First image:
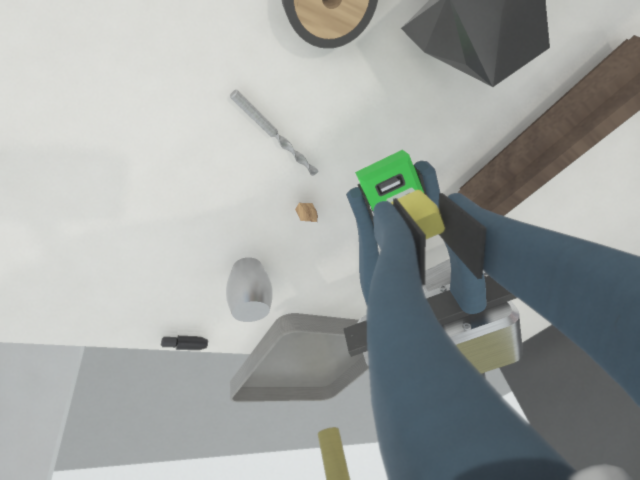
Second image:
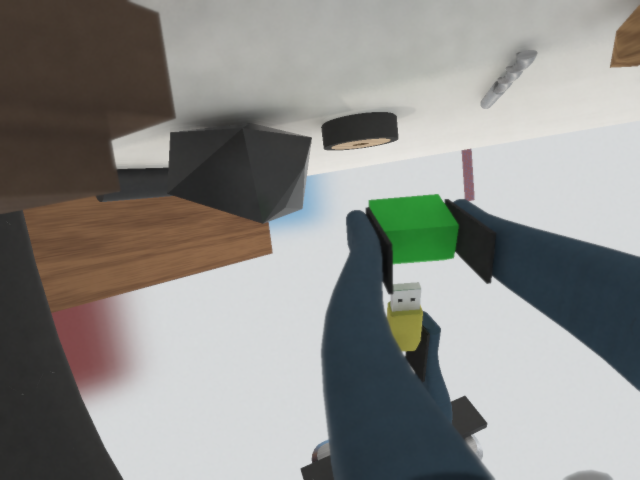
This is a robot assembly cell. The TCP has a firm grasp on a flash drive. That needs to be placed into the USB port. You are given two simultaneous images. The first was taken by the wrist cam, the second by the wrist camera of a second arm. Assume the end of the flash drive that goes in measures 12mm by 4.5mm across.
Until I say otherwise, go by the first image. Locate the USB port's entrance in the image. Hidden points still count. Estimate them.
(390, 185)

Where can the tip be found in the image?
(400, 197)

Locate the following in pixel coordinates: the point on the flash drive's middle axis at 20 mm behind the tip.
(413, 212)

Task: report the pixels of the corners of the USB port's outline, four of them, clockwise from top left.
(376, 186), (400, 174), (404, 183), (380, 194)

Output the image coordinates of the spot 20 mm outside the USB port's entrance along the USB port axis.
(400, 196)

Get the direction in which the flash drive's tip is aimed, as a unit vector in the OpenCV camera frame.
[-0.04, -0.40, 0.92]

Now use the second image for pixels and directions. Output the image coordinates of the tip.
(406, 286)

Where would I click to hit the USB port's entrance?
(408, 244)

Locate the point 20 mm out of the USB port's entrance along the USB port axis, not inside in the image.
(406, 284)

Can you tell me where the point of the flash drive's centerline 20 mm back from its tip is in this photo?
(404, 320)

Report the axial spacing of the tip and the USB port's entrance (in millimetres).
21

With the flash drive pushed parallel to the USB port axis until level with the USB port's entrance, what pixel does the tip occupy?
(408, 244)

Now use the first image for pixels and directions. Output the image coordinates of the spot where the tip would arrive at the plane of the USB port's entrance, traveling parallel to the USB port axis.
(390, 185)

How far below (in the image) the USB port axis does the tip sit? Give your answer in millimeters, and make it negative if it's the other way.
0

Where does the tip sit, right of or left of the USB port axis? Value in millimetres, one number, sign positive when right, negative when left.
0

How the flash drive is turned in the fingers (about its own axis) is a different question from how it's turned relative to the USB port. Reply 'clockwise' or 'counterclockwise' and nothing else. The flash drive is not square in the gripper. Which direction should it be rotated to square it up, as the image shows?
clockwise

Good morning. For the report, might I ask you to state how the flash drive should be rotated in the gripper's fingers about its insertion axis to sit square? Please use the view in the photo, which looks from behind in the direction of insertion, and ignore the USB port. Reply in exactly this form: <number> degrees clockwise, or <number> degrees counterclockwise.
20 degrees clockwise
